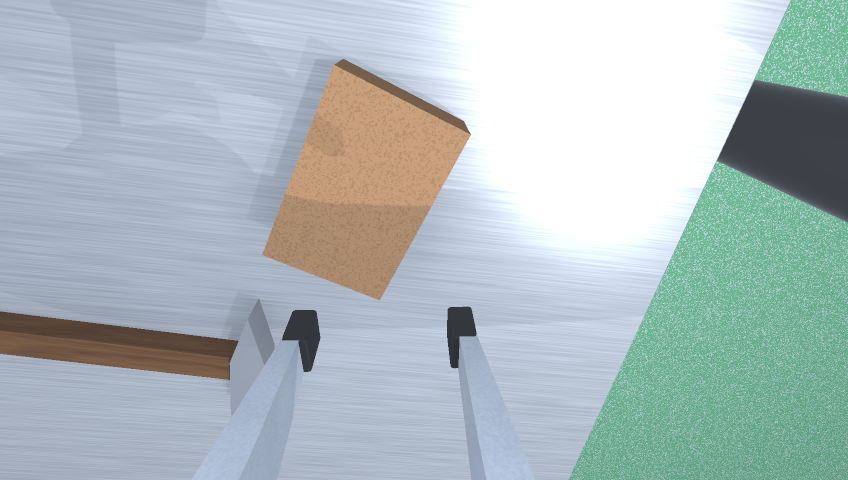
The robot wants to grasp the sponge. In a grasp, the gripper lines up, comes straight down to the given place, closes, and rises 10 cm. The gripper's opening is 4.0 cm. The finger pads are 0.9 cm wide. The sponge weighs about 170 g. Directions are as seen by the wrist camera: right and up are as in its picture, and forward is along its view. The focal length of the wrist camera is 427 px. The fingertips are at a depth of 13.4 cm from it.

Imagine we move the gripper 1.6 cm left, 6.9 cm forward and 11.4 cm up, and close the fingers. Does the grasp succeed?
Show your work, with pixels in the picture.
Open fingertips: [320, 55] and [404, 55]
Their height above the table: 1.0 cm
Way in: clear.
The fingers overlap it by 2.0 cm from their tips.
They meet a corner or a slope.
That's too steep for friction to hold.
Answer: No.

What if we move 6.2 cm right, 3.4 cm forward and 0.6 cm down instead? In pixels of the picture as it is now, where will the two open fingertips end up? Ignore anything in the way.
[499, 323] and [600, 321]

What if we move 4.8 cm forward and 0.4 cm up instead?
[346, 292] and [440, 290]

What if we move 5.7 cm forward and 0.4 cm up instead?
[350, 290] and [440, 289]

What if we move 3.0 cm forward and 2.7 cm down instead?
[338, 378] and [443, 376]

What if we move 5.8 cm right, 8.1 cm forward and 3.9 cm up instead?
[474, 214] and [553, 212]

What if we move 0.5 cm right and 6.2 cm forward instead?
[363, 297] and [451, 295]

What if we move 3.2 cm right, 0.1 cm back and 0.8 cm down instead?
[422, 349] and [551, 346]

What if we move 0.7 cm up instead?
[318, 302] and [447, 300]
